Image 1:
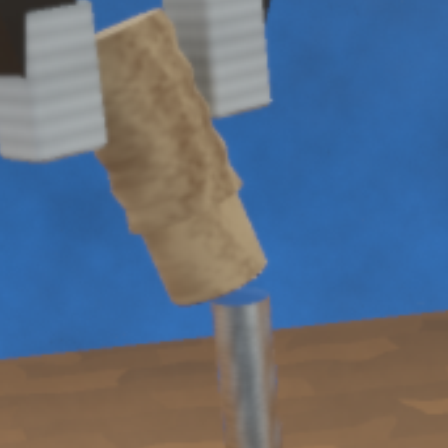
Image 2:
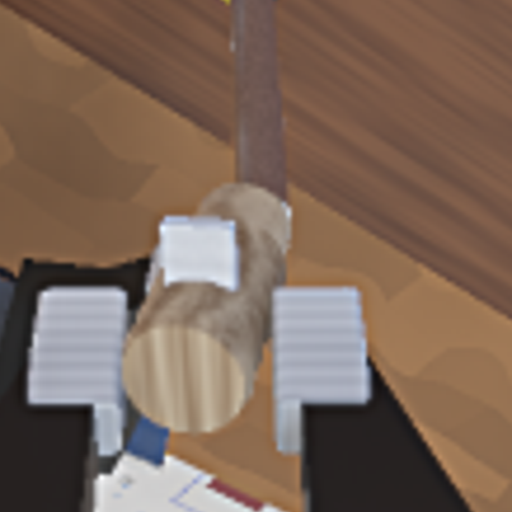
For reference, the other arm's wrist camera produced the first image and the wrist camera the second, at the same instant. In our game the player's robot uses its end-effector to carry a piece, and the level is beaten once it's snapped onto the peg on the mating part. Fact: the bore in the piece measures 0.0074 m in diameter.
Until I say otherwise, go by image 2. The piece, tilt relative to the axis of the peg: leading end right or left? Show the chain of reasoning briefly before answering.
Leading end at [244, 225]
30 mm back along its center line: [189, 364]
If it were straight, that would be at [250, 413]
The difference has a component of 58.5 px left
At about 9.24 px/mm, that's 58.5 / 9.24 = 6.3 mm
Its tail end leans asin(6.3 / 30) = 12° that way, so its leading end points right
Answer: Right

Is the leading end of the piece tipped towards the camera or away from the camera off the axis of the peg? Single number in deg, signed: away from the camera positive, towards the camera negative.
13
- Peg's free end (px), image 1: [239, 296]
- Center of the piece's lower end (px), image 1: [219, 282]
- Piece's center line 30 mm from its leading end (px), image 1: [118, 54]
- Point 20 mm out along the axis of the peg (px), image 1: [224, 135]
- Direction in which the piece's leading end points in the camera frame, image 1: [0.41, 0.90, 0.16]
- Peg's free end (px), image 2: [262, 215]
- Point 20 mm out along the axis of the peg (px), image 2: [268, 331]
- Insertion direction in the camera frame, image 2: [0.01, -0.55, 0.83]
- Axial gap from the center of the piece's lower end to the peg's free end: 2.4 mm
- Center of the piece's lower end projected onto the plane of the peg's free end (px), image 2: [243, 212]
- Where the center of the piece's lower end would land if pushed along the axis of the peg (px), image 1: [221, 301]
